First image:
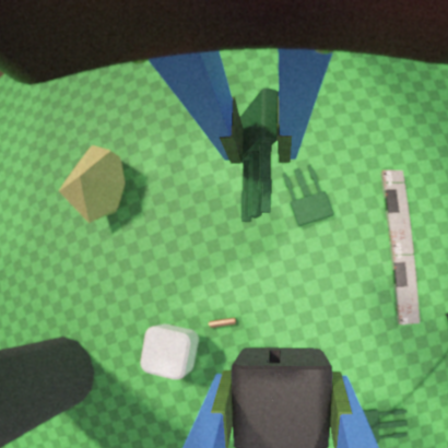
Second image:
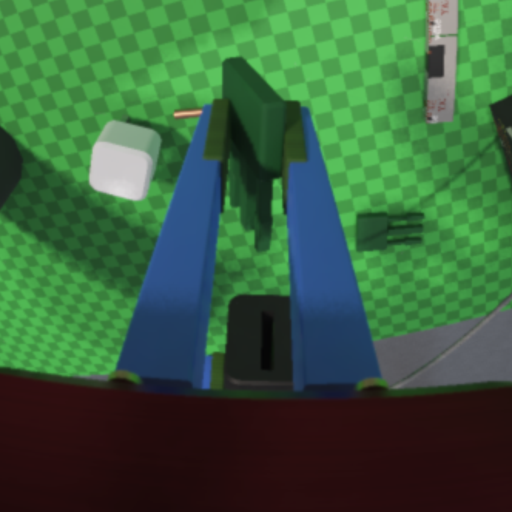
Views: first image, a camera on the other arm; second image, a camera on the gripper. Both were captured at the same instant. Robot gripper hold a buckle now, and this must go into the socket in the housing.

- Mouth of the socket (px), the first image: [274, 356]
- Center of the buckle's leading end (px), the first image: [255, 217]
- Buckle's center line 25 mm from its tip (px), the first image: [256, 159]
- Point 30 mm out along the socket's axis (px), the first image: [274, 282]
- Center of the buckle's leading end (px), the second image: [248, 225]
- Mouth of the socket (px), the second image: [267, 339]
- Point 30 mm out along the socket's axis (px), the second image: [271, 285]
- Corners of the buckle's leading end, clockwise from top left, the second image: [229, 203], [240, 200], [270, 249], [257, 252]
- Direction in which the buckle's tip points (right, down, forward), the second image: [-0.02, 0.89, 0.47]
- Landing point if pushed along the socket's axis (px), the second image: [246, 338]
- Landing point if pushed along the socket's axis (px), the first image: [254, 355]
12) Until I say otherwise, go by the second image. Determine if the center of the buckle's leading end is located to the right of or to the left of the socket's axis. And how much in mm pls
Left, 8.3 mm
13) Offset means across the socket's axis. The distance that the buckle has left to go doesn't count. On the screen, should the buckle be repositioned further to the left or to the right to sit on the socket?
It should be repositioned further to the right.
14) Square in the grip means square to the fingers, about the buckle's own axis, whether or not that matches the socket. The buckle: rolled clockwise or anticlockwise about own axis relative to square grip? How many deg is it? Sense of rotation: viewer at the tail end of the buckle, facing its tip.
Anticlockwise, 21.9°
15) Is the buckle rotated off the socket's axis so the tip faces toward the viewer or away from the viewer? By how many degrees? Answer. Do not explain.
0.0°
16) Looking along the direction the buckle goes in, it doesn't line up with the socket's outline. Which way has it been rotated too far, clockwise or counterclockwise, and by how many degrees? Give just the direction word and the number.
counterclockwise 21.9
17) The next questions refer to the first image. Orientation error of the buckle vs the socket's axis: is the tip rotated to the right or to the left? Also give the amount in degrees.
0.0°
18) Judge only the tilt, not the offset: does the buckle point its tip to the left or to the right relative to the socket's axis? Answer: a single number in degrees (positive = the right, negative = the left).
0.0
